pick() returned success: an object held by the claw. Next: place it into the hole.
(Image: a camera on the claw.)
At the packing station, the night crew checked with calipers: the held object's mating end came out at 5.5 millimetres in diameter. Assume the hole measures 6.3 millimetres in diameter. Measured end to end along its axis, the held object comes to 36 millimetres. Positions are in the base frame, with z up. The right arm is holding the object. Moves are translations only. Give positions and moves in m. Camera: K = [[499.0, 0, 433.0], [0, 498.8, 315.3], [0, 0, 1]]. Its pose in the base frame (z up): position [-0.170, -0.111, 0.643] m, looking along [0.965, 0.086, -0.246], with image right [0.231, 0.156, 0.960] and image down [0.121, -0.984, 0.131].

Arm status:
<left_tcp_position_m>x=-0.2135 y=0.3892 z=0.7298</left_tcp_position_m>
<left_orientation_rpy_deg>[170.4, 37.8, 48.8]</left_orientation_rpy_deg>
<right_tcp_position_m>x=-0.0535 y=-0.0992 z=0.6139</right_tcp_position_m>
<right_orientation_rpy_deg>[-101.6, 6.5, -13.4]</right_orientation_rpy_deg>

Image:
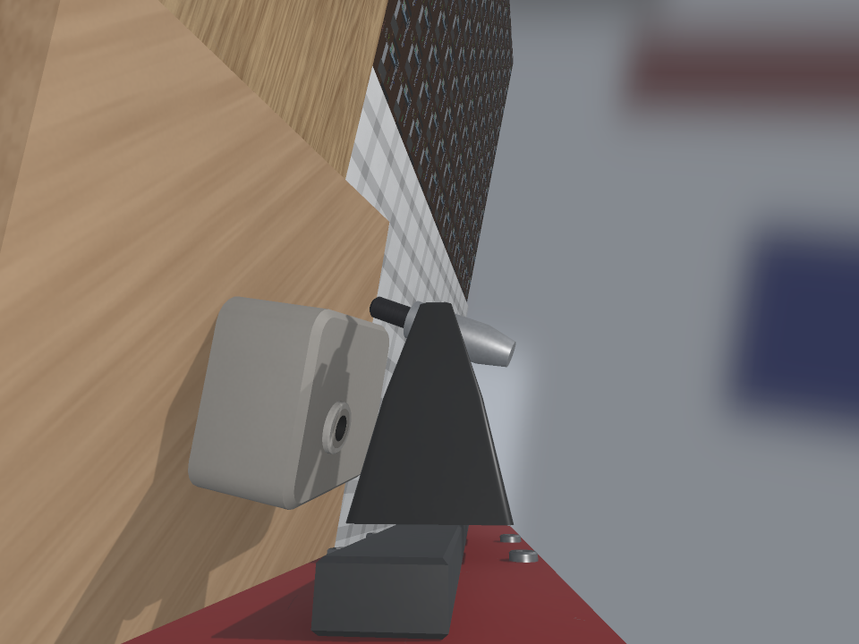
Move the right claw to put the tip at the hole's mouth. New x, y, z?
x=-0.0559 y=-0.1299 z=0.6119
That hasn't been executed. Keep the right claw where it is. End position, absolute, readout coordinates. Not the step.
x=-0.0535 y=-0.0992 z=0.6139
